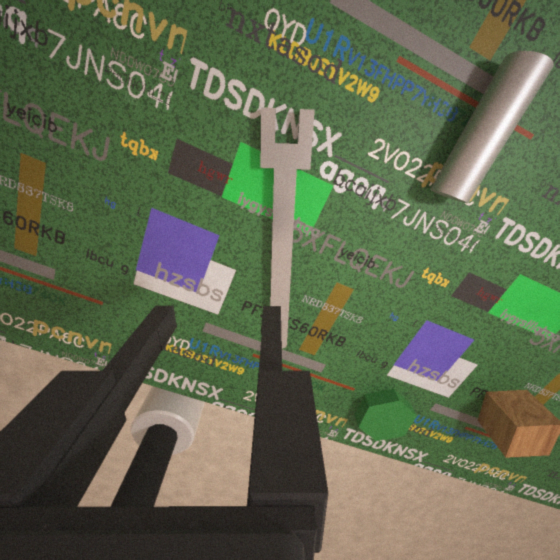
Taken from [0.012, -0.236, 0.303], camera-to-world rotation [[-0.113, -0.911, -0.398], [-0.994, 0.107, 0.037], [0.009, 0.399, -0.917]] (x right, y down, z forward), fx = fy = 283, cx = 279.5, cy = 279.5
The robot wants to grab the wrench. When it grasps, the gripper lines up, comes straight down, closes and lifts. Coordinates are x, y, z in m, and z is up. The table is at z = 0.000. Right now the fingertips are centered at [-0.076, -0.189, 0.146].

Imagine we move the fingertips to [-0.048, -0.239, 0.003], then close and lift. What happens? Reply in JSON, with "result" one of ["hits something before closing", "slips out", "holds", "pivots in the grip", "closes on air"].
{"result": "holds"}

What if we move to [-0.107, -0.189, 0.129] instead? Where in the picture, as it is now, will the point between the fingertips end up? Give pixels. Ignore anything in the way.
[231, 341]

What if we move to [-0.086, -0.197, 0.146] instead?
[234, 326]

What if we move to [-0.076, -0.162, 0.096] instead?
[198, 287]

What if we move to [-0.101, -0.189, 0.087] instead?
[237, 305]
